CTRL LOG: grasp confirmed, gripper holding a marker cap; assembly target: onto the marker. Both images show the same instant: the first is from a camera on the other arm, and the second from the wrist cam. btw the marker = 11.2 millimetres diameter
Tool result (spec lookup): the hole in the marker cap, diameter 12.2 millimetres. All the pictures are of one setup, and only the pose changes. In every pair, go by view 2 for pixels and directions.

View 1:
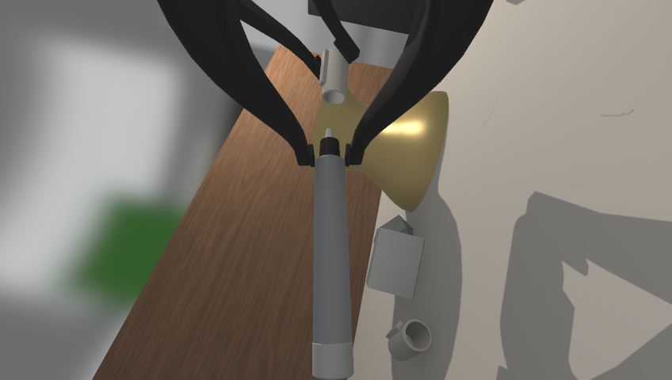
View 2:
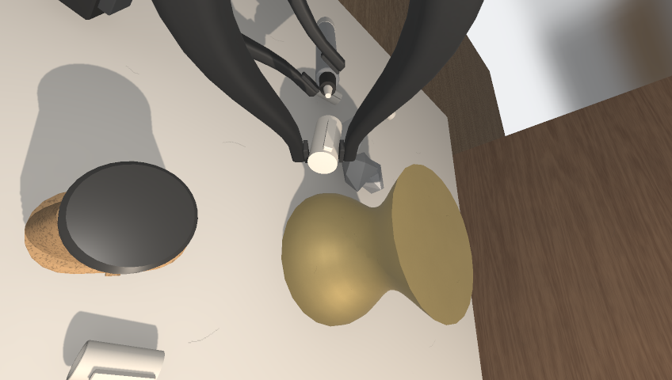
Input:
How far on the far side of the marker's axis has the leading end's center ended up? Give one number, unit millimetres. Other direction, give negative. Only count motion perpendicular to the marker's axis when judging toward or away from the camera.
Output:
4.4
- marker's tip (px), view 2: (328, 95)
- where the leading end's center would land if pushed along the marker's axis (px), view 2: (328, 102)

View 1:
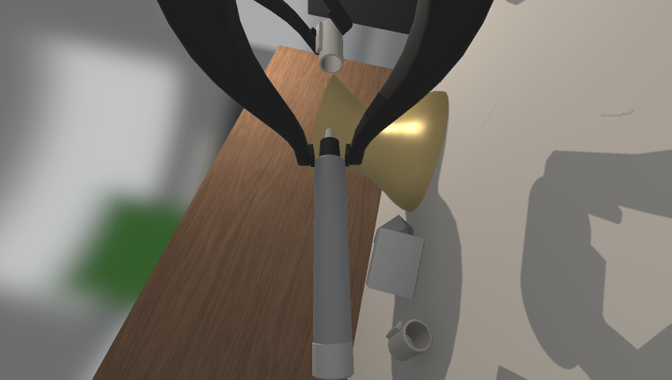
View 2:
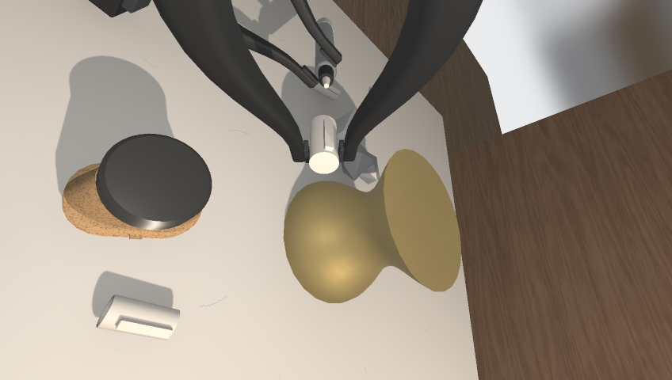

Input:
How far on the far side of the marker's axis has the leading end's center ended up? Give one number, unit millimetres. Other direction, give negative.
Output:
-0.2
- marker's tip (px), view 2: (326, 85)
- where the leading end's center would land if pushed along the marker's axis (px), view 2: (322, 85)

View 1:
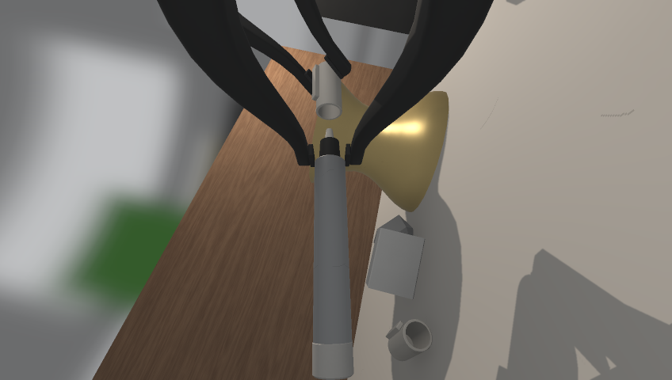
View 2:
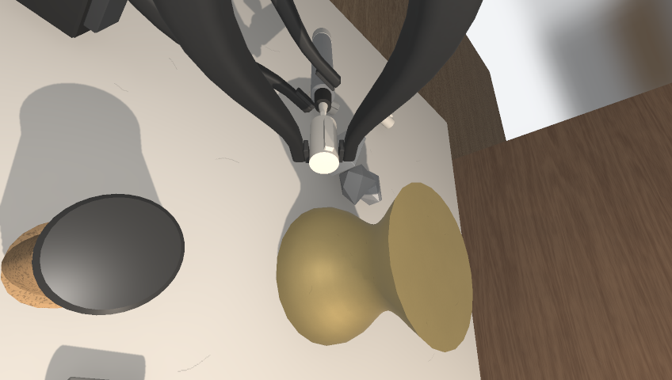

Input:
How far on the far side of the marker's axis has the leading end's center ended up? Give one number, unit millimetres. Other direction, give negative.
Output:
0.0
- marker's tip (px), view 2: (323, 113)
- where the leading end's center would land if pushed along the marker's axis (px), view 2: (323, 113)
